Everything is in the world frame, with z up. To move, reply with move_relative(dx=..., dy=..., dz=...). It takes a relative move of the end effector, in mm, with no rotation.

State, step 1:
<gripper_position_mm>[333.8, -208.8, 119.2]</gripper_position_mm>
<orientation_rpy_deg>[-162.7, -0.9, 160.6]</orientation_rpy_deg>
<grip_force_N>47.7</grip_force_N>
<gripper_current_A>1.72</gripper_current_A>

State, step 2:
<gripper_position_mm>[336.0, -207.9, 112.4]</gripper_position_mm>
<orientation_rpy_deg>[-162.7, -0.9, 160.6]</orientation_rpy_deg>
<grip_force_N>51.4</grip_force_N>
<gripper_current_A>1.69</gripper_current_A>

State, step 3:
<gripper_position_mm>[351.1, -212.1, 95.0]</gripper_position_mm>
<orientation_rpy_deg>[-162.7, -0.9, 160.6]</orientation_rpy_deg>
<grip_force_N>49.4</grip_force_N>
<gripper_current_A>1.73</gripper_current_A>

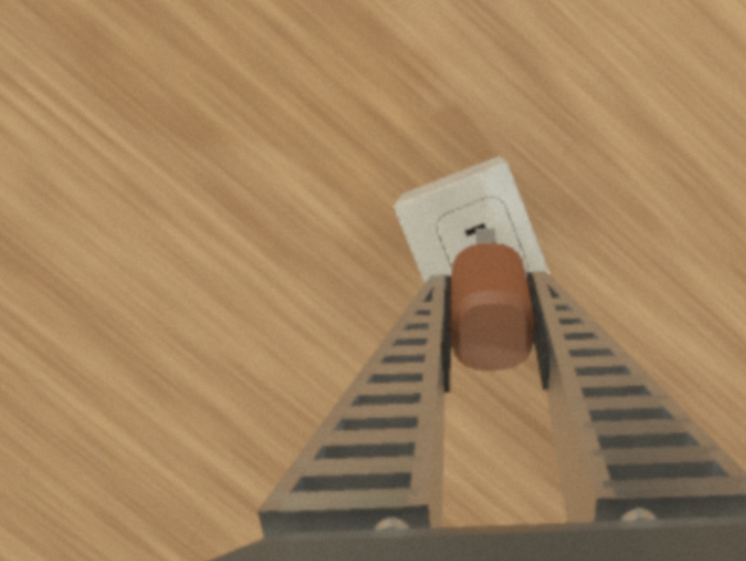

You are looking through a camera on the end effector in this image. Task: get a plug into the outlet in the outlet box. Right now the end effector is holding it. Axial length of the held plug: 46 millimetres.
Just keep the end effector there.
move_relative(dx=0.0, dy=0.0, dz=0.0)
